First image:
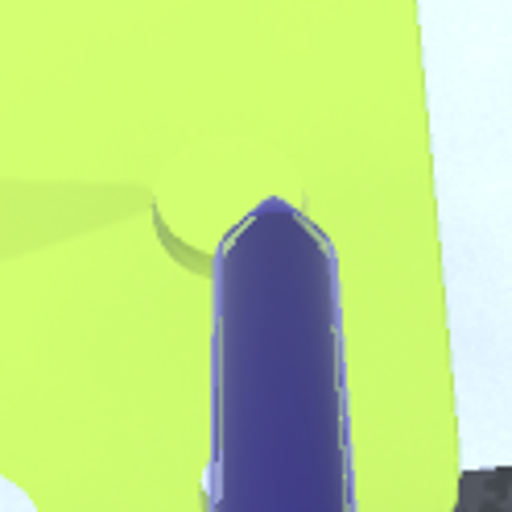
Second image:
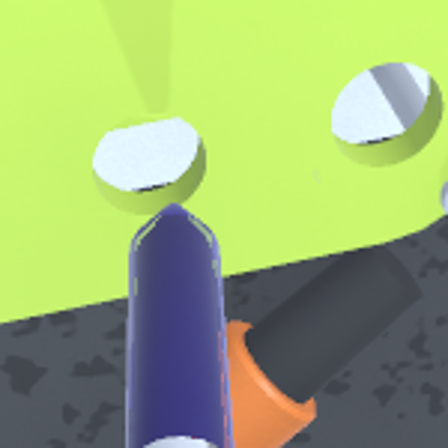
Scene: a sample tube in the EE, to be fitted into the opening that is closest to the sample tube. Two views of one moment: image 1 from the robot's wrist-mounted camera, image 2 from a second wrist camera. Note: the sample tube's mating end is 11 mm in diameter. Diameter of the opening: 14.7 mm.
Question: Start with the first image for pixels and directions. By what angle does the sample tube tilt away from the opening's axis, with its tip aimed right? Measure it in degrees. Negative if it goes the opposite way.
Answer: 1
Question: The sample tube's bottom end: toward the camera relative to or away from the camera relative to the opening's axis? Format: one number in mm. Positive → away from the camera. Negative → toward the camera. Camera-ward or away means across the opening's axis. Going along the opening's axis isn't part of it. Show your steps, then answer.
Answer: The first image: tip at x=273, y=209, opening at x=229, y=209
The second image: tip at x=173, y=212, opening at x=149, y=165
Let g be the gap along the axis, d the offset away from the first image's camera, and s the offset to the right in the first image
s ≈ 4.1 mm
In the first image it looks 0.2 mm out along the axis: 0.37 g + 0.93 d - 0.03 s = 0.2
In the second image it looks 6.5 mm out along the axis: 0.5 g - 0.15 d + 0.85 s = 6.5
Solving: g = 5.5 mm, d = -1.8 mm
Answer: -1.8
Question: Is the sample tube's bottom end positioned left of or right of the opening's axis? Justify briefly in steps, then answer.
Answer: Tip at x=273, y=209, opening at x=229, y=209
Gap along the axis ≈ 5.5 mm
Pushed straight in, it lands at x=271, y=187
Its miss has a component of 43.4 px right
Scale that way ≈ 10.68 px/mm
Offset = 43.4 / 10.68 = 4.1 mm
Answer: right
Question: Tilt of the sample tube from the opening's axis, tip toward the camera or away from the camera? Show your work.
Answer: Tip at x=273, y=209
30 mm back along its center line: x=279, y=402
If it were straight, that would be at x=286, y=354
The difference has a component of 49.0 px away from the camera
At about 11.45 px/mm, that's 49.0 / 11.45 = 4.3 mm
Its rear end leans asin(4.3 / 30) = 8° that way, so its tip points toward the camera
Answer: toward
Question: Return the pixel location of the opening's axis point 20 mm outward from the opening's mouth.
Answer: x=232, y=297
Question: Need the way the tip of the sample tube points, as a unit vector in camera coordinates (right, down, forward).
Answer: [0.00, -0.60, 0.80]
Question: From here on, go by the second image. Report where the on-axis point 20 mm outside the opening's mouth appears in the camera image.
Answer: x=174, y=248
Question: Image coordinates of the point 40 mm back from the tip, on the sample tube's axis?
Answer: x=178, y=406
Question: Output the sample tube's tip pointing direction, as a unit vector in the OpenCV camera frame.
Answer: [0.00, -0.60, 0.80]
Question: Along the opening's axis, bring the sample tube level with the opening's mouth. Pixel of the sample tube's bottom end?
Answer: x=166, y=191
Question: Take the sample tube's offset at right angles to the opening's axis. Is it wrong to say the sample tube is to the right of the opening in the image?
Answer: No
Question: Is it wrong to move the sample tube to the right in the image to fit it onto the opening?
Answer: Yes
